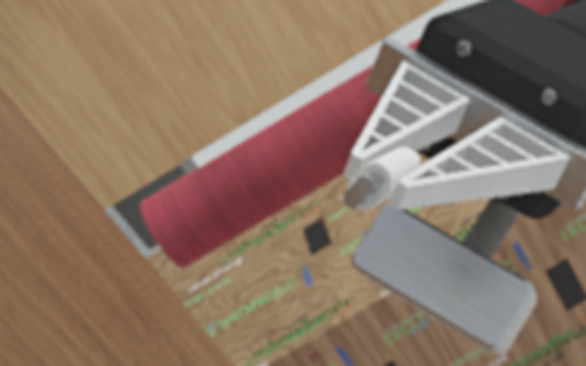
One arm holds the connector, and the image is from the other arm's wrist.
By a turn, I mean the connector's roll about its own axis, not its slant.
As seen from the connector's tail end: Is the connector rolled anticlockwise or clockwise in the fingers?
Anticlockwise
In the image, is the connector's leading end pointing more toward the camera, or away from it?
Toward
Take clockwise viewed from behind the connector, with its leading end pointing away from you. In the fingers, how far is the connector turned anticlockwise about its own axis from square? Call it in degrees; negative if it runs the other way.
18.0
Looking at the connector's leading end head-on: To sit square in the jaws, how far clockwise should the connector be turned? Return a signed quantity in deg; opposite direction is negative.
-18.0
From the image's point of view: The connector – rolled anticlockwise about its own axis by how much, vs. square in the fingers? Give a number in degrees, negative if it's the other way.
-18.0
